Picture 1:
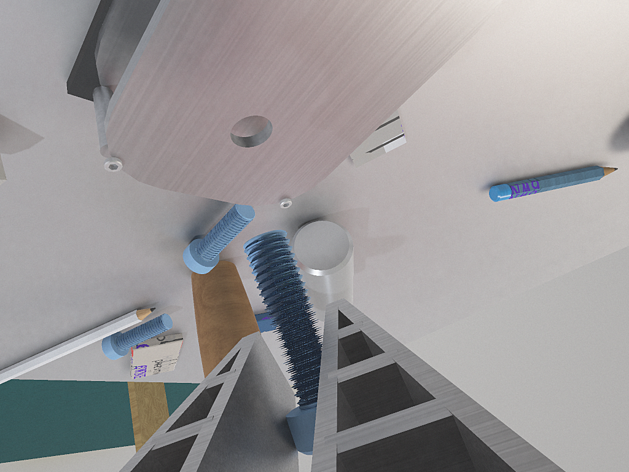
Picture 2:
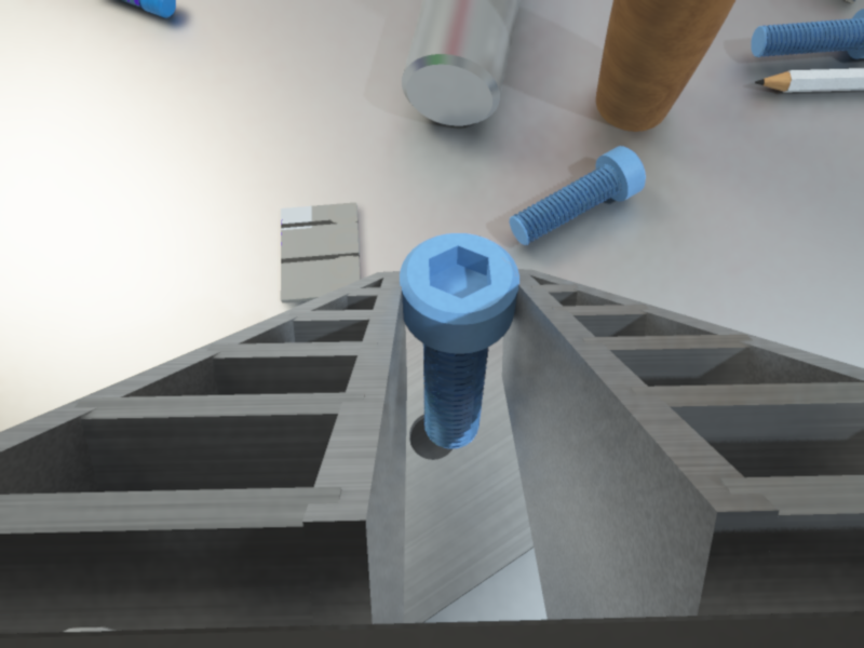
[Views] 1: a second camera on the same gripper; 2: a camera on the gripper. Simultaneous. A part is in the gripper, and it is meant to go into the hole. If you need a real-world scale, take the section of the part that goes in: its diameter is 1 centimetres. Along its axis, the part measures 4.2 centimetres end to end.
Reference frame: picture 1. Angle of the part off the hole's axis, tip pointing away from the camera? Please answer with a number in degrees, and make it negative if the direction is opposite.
-15
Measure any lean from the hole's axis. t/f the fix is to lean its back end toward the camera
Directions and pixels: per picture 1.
true
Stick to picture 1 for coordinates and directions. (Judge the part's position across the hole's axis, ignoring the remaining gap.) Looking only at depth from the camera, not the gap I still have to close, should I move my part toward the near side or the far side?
Toward the far side.
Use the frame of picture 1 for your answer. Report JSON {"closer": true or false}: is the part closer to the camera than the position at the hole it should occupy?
{"closer": true}
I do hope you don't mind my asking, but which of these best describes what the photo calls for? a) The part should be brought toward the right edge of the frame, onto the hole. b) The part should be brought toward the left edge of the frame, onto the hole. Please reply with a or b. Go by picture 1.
a
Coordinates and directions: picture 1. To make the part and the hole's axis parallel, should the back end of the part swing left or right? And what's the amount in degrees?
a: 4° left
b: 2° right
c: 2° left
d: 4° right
c
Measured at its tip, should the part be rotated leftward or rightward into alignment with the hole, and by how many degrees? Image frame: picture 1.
Rightward, 2°
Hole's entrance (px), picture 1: (251, 132)
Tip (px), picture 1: (264, 238)
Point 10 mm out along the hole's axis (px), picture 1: (262, 161)
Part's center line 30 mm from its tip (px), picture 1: (314, 377)
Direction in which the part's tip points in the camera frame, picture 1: [-0.35, -0.92, 0.20]
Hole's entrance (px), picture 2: (433, 435)
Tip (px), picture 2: (451, 425)
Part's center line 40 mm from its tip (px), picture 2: (459, 281)
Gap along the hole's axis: 0.0325 m
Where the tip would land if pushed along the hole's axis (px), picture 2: (450, 456)
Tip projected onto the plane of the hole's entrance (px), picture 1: (229, 127)
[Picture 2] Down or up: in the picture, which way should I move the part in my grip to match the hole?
up
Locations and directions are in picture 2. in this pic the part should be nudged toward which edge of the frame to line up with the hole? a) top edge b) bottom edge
a
